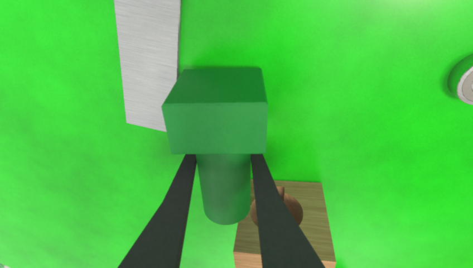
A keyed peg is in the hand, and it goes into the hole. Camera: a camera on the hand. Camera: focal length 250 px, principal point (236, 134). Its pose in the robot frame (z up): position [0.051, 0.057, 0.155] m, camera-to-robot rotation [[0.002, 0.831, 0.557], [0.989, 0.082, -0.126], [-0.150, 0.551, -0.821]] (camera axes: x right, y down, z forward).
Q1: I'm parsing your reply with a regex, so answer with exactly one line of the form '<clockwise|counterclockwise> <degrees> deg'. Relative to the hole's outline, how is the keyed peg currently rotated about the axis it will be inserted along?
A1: counterclockwise 7 deg

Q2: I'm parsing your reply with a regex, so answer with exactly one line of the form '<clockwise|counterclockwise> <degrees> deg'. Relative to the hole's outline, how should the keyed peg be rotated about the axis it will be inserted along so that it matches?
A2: clockwise 7 deg

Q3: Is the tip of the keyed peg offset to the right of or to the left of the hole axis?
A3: left

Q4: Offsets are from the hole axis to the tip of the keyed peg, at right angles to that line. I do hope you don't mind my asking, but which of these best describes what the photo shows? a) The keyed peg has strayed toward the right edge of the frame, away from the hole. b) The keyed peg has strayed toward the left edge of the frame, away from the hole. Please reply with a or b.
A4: b

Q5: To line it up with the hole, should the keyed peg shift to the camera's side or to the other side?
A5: the camera's side

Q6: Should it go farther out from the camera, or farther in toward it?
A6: Farther in toward the camera, 6.9 mm.

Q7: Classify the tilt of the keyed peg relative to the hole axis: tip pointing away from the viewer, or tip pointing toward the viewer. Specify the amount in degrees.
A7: 0°

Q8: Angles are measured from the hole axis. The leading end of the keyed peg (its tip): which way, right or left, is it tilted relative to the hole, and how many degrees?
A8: Left, 3°

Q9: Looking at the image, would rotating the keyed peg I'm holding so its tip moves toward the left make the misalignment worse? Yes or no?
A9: Yes

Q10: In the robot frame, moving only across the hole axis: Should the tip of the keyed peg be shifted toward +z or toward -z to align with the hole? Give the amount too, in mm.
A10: +z, 1.4 mm

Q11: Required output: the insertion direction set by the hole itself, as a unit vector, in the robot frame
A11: [1.00, 0.07, 0.00]

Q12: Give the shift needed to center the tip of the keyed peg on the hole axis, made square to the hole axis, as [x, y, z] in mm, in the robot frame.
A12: [-2.7, 36.4, 1.4]

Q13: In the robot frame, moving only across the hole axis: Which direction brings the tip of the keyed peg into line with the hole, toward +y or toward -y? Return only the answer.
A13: +y
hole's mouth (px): (276, 210)
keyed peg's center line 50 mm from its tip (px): (223, 152)
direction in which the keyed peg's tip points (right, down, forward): [0.03, 0.83, 0.55]
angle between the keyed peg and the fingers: 90°
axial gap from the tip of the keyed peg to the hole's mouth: 0.9 mm
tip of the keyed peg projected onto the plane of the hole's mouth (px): (227, 205)
